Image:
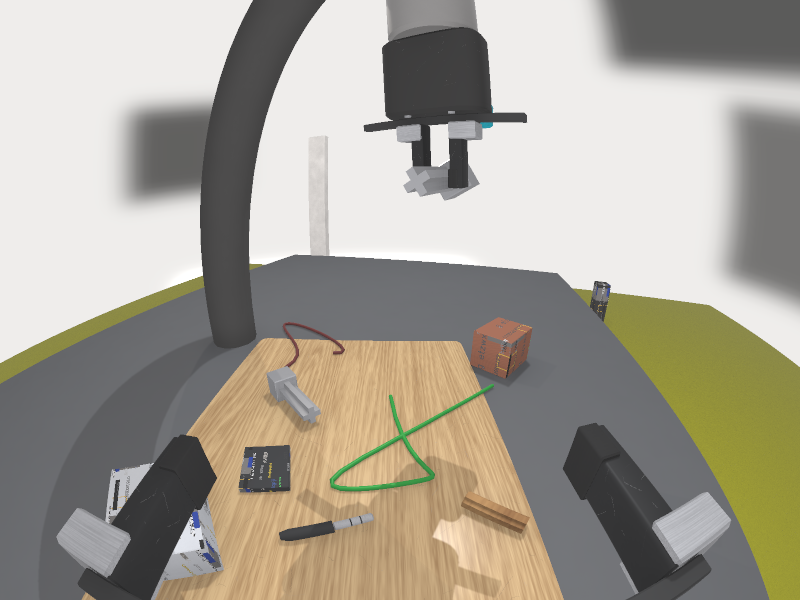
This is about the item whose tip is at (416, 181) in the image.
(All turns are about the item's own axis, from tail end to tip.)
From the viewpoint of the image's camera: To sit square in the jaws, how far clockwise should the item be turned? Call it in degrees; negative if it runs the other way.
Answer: +30
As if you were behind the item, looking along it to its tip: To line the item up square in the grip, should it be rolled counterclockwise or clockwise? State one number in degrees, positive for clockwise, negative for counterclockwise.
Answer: -30
